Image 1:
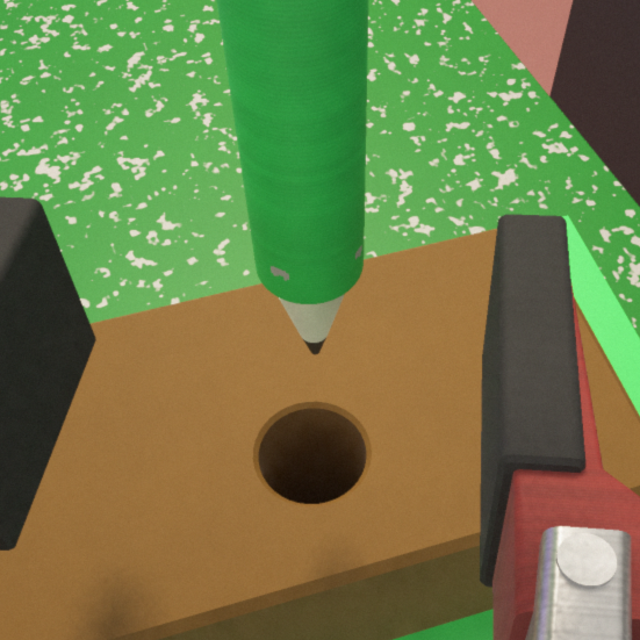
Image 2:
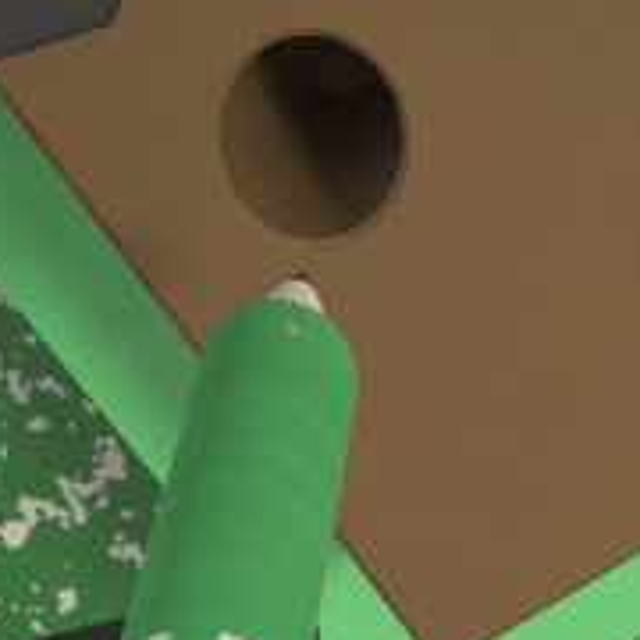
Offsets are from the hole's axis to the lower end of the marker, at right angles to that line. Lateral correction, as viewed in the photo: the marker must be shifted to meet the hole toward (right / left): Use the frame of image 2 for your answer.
Left
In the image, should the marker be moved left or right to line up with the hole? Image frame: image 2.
Left
